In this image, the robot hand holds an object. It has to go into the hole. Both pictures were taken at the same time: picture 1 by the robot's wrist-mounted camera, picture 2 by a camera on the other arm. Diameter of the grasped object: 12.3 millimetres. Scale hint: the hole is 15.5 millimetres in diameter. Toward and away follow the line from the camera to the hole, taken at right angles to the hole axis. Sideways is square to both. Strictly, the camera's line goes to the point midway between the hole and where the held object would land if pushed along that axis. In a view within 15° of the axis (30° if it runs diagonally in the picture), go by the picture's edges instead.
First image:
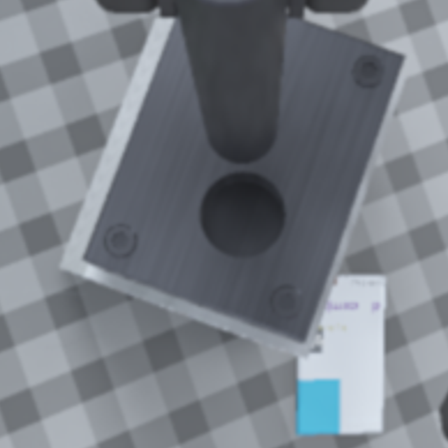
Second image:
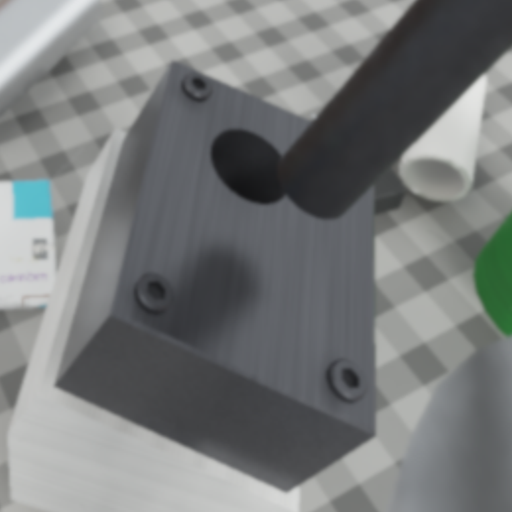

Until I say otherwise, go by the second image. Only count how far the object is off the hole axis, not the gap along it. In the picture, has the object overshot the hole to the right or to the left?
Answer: It has overshot to the right.

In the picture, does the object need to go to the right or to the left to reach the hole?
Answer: It needs to go to the left.

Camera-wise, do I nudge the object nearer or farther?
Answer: farther

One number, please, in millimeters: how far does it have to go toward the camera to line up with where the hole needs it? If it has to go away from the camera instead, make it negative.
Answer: -9 mm
